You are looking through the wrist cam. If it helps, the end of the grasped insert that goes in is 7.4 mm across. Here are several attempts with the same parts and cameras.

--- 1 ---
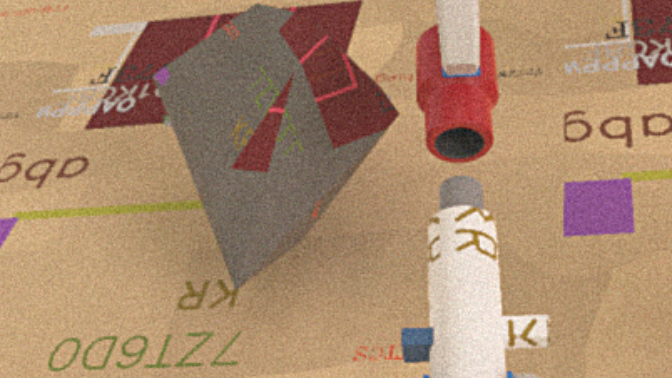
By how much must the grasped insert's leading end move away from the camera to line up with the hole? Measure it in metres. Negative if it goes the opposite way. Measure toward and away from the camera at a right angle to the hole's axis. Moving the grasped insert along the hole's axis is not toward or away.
-0.0001

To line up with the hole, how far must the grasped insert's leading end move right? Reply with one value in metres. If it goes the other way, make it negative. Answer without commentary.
0.0002

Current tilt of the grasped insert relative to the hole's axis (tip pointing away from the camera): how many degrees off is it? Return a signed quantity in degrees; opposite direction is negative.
0

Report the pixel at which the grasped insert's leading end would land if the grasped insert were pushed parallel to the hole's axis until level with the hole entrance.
(458, 143)

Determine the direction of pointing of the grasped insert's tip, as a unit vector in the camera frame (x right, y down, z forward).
[-0.02, -0.72, 0.70]

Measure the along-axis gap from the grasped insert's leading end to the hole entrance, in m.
0.0095 m

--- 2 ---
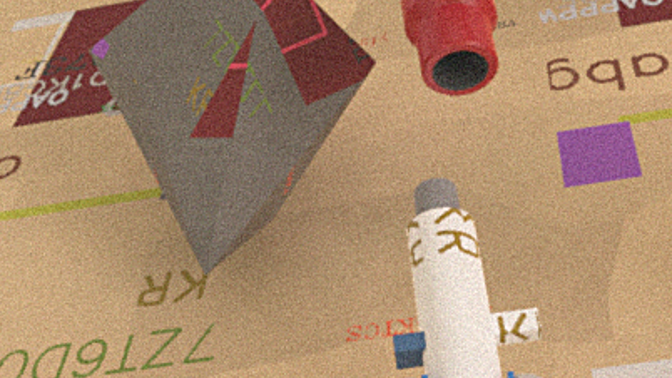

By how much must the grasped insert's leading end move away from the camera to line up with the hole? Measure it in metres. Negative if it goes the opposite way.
-0.0257

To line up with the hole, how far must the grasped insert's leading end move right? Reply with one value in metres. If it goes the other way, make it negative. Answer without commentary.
0.0072

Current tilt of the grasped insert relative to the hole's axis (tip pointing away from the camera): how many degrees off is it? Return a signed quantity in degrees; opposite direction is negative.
0

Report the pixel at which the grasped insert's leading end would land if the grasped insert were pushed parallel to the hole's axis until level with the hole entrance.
(433, 182)

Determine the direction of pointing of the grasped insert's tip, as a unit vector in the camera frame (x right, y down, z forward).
[-0.12, -0.70, 0.70]

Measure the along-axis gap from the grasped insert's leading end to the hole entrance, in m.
0.0018 m

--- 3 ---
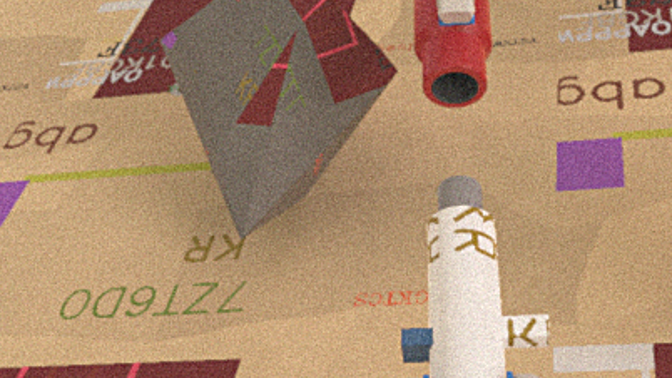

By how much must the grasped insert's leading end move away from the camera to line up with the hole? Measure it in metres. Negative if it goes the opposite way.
0.0000

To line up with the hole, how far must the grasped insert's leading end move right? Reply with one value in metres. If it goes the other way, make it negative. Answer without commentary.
0.0000

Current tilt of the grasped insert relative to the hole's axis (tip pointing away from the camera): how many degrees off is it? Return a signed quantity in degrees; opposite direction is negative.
0

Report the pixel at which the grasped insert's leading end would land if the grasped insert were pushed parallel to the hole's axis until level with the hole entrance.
(454, 88)

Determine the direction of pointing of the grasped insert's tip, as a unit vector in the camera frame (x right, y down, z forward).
[-0.02, -0.72, 0.70]

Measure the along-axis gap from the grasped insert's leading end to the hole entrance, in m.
0.0226 m

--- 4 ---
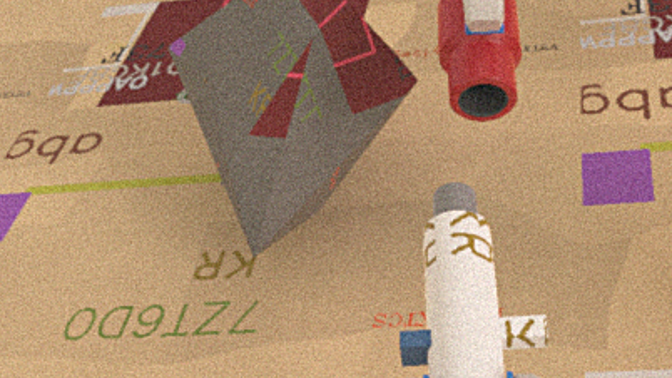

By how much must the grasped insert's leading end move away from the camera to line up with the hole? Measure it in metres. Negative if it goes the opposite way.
-0.0080

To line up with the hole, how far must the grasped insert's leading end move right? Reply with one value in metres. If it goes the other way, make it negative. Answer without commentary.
0.0058

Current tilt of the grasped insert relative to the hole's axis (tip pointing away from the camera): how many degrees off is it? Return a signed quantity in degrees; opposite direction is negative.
3

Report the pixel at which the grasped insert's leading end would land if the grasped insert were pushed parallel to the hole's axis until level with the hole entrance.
(451, 132)

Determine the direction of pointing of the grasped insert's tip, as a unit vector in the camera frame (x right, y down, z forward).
[-0.04, -0.68, 0.74]

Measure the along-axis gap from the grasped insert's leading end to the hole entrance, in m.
0.0138 m

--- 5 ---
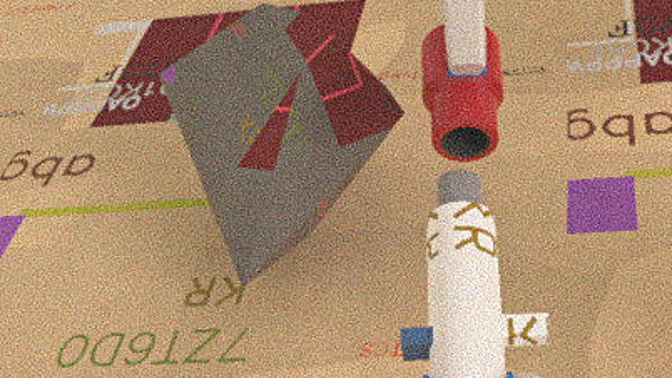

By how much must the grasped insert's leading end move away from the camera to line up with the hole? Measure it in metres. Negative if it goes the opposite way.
0.0034

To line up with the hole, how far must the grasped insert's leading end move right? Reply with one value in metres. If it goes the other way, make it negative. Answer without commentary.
0.0014

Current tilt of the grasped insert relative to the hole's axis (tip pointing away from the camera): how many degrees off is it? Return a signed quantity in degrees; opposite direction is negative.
-2

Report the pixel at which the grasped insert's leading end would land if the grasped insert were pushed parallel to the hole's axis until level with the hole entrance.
(456, 130)

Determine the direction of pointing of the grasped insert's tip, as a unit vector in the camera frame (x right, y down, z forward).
[-0.02, -0.75, 0.66]

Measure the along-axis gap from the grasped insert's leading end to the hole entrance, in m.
0.0108 m

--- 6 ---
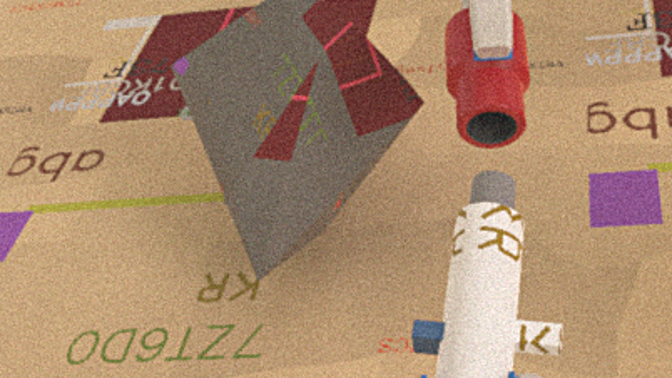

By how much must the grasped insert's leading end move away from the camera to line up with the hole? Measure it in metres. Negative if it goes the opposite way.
-0.0029

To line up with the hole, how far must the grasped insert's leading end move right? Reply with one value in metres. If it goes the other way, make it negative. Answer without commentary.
0.0003

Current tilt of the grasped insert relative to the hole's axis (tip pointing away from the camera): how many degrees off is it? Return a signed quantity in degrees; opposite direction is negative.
-2

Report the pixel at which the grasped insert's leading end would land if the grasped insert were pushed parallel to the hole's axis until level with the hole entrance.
(490, 139)

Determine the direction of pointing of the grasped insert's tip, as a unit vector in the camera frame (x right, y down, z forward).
[0.12, -0.75, 0.66]

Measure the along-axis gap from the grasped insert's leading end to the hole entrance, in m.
0.0093 m

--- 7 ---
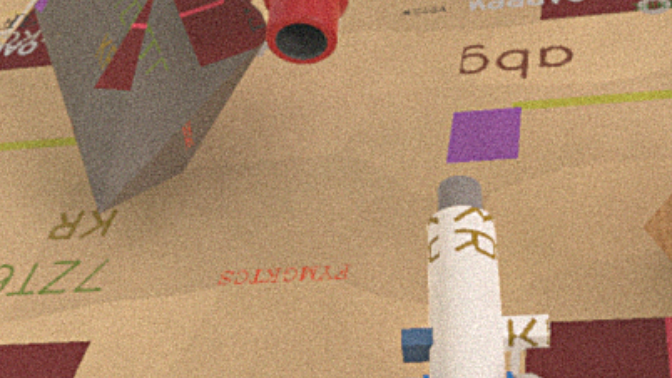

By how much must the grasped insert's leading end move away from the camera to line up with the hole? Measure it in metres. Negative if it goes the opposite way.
-0.0164

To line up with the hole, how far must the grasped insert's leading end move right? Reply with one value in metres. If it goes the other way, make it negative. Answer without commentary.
-0.0267

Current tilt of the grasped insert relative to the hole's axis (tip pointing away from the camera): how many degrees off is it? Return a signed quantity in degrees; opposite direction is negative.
0

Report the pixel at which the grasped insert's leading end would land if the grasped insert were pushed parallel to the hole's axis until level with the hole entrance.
(455, 109)

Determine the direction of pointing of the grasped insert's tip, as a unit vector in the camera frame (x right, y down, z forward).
[-0.02, -0.72, 0.70]

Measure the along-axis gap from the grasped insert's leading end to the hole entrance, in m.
0.0174 m

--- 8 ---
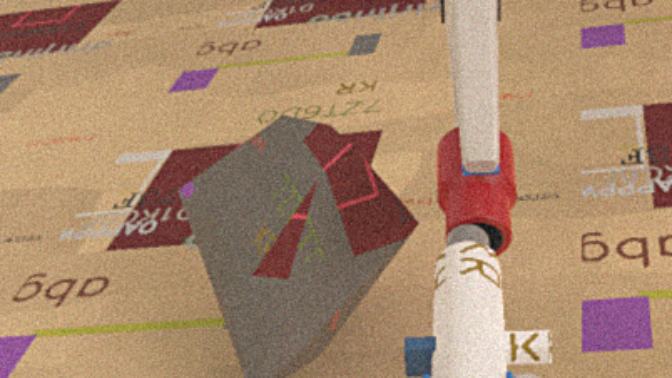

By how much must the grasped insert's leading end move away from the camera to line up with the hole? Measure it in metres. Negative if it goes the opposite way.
0.0027

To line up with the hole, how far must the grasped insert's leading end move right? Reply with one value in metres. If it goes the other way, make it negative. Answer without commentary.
0.0020

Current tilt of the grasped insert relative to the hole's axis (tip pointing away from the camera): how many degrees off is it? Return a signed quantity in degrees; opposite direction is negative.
11

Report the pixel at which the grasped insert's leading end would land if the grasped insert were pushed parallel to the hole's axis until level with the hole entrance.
(467, 229)

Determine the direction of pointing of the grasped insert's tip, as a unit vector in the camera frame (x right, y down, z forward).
[0.02, -0.44, 0.90]

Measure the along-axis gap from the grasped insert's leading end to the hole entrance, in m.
0.0028 m
